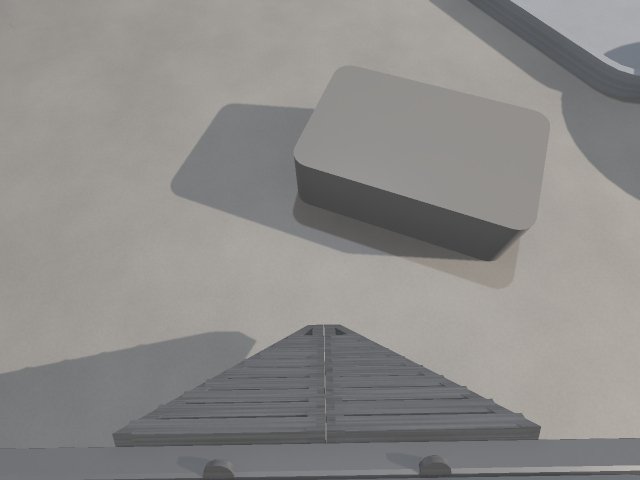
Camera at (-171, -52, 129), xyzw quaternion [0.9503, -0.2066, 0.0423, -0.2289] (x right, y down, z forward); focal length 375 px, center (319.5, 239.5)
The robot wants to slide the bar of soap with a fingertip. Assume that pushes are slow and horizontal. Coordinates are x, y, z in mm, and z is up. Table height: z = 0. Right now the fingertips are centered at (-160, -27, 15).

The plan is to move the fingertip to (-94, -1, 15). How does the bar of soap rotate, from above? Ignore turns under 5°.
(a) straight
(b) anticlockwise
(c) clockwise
b
